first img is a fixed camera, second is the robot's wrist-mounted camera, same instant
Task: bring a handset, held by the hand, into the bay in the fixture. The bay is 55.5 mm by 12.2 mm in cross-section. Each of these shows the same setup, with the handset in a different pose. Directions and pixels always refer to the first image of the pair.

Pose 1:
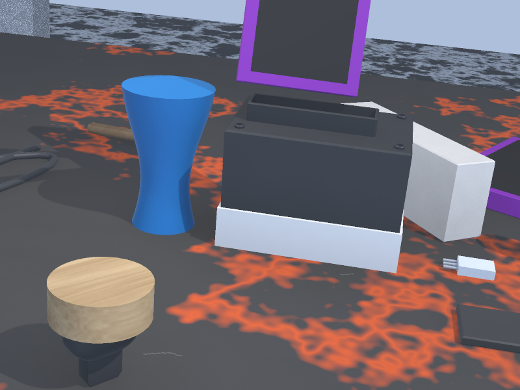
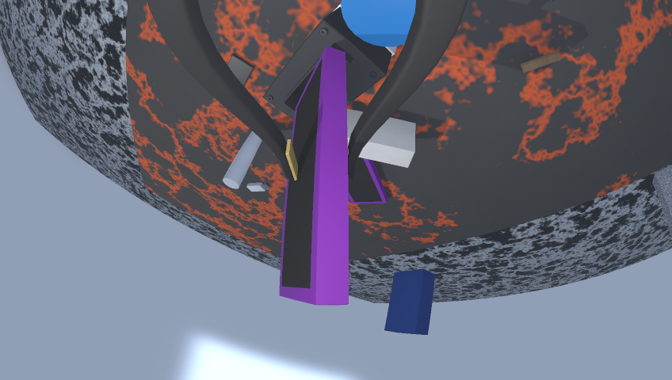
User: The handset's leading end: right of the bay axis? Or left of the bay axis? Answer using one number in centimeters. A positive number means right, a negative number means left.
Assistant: -0.9
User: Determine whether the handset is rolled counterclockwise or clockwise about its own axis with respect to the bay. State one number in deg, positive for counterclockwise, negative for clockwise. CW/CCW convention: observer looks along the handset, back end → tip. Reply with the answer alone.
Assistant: 13
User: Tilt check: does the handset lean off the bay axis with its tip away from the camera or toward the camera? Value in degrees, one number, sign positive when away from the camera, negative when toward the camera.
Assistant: -20
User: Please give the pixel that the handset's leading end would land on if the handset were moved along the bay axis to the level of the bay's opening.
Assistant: (294, 102)
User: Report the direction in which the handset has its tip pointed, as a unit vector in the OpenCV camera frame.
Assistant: [-0.13, 0.99, 0.10]

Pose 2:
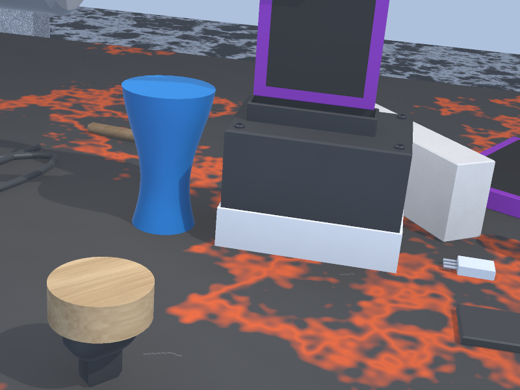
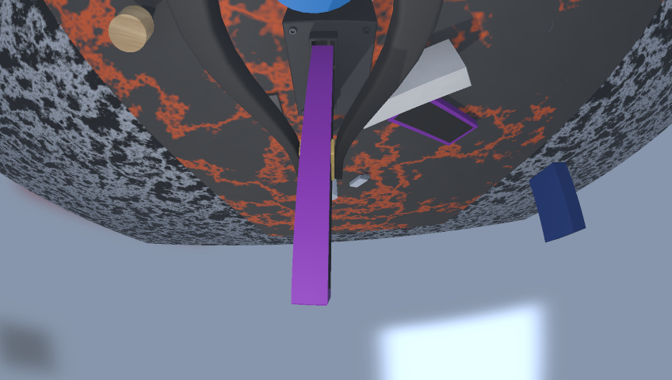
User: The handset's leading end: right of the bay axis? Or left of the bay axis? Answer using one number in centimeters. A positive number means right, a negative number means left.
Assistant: 0.0
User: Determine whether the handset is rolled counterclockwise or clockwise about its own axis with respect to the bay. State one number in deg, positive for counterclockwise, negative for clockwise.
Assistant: 0
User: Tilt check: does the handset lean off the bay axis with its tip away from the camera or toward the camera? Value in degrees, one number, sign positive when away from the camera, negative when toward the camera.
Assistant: 0
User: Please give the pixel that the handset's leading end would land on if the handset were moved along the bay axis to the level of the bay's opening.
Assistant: (313, 105)
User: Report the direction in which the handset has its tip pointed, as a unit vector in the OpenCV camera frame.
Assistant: [-0.07, 0.90, 0.43]

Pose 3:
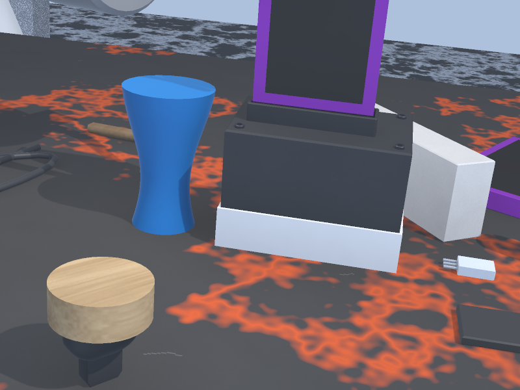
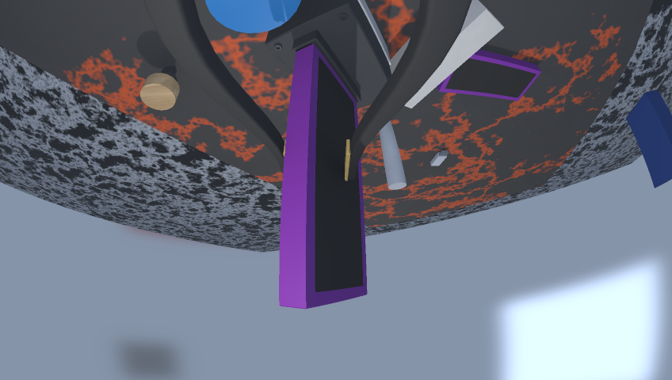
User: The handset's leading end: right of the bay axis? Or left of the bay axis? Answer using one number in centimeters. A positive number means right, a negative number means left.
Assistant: 0.0
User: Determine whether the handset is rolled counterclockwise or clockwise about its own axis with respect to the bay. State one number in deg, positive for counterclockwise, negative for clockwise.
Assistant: 0
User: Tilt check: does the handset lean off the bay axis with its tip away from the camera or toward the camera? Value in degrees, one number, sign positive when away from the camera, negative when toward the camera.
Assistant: 0
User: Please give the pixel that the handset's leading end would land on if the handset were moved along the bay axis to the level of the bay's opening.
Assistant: (313, 105)
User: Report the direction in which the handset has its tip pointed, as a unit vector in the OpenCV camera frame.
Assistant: [-0.07, 0.90, 0.43]
